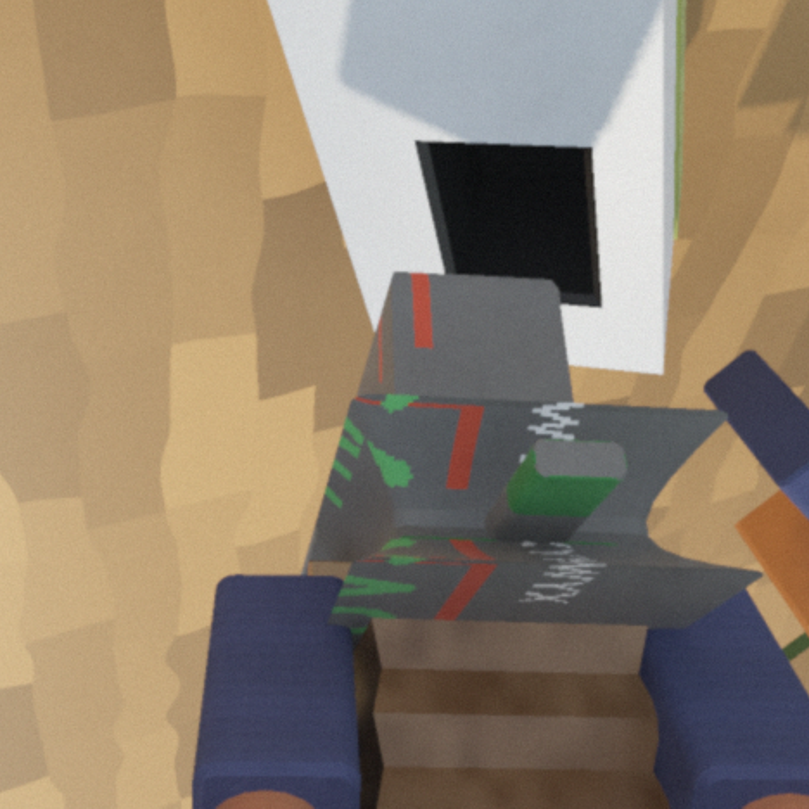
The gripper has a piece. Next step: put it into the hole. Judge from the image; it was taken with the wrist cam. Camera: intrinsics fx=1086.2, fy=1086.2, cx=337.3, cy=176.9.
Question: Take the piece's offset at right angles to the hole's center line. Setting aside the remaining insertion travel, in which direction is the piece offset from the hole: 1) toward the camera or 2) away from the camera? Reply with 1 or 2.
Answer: 1
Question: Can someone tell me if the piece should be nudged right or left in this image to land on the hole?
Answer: It should be nudged right.
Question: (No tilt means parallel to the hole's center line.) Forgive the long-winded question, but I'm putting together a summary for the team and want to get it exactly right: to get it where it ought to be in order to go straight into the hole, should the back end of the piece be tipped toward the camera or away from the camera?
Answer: Toward
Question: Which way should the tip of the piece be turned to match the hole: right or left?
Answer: Right
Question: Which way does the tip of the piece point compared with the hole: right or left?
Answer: Left
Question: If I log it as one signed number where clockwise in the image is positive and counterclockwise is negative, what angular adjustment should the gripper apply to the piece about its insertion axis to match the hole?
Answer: -19°
